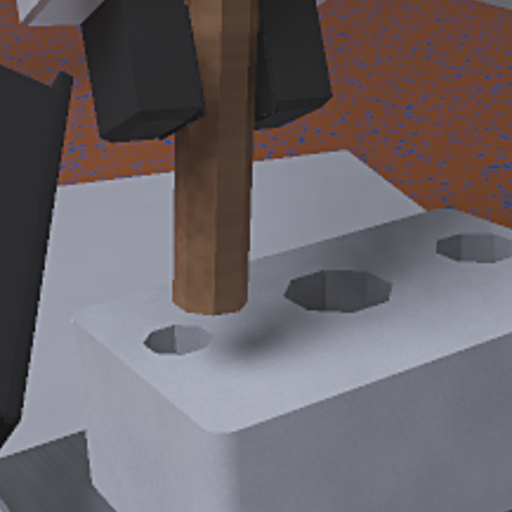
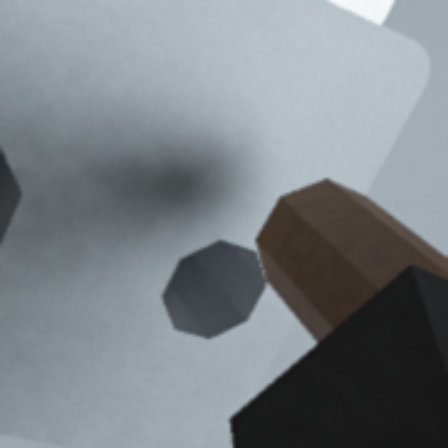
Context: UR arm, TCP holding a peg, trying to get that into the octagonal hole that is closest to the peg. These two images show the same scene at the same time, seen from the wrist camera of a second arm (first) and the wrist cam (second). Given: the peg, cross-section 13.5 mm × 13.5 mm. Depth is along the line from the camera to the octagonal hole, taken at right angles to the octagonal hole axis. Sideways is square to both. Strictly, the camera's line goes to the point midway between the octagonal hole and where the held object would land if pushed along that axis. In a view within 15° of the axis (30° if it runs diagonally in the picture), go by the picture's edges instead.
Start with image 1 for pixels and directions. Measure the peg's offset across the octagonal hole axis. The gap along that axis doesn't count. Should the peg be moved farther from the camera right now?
Yes
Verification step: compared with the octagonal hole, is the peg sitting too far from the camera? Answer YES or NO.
NO
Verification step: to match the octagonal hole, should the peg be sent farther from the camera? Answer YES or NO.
YES
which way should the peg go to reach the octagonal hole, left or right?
left
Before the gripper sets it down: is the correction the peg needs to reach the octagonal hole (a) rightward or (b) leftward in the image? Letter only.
b
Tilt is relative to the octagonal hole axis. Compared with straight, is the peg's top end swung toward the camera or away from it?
The top end is swung away from the camera.
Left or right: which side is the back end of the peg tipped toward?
Right
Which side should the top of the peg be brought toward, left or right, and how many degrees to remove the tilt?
Left, 5°
